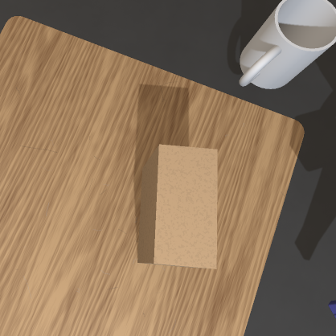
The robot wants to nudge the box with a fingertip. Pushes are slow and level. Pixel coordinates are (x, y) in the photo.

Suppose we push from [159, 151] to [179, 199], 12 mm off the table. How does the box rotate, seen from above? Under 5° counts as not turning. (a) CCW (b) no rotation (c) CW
c
